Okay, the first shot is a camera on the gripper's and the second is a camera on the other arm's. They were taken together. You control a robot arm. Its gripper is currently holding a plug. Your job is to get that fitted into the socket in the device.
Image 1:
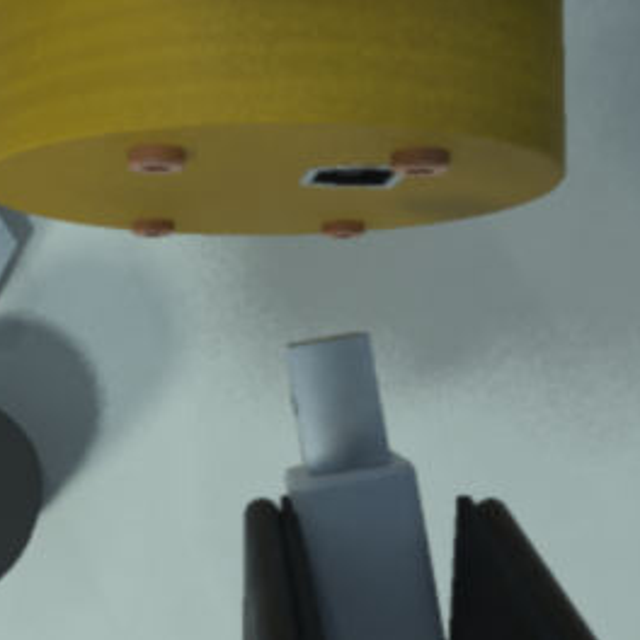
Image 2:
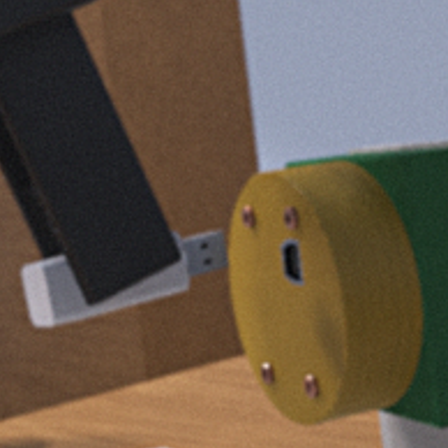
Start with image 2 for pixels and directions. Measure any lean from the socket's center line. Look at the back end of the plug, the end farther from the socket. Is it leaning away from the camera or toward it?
Toward it

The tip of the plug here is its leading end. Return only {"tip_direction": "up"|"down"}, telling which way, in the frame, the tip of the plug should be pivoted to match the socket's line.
{"tip_direction": "down"}

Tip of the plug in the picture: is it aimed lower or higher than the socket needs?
higher

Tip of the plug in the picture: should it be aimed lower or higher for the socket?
lower

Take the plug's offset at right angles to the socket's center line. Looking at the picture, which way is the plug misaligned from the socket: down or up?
Up

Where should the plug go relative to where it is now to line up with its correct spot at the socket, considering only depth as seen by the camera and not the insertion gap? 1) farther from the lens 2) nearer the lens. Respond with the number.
2

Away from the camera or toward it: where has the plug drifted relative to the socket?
Away from it

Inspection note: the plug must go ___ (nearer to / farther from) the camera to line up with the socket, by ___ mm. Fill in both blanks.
Nearer to, 3.3 mm
